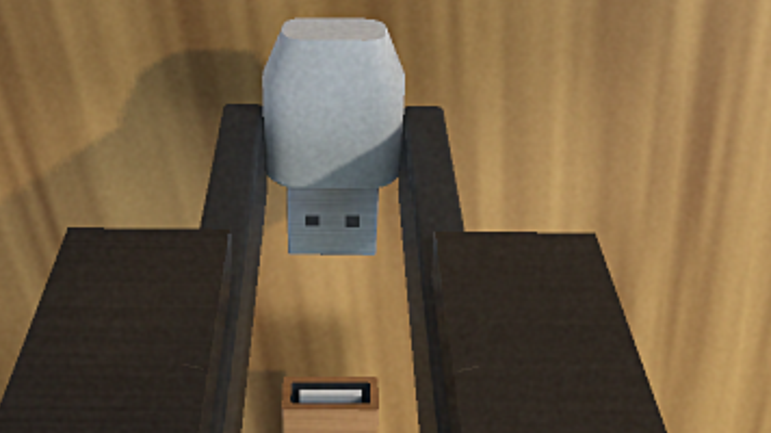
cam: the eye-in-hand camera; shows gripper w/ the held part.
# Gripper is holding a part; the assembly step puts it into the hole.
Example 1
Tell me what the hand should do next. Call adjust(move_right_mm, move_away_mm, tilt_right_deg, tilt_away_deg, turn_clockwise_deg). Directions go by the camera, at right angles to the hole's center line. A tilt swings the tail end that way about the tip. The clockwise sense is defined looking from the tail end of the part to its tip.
adjust(0.0, 0.1, 0, 0, 0)
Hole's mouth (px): [330, 392]
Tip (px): [332, 246]
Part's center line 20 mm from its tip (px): [333, 115]
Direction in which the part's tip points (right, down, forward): [-0.02, 0.79, 0.61]
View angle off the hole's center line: 46.5°
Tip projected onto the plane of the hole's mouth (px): [330, 393]
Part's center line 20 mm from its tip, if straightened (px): [333, 116]
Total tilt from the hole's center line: 0.1°
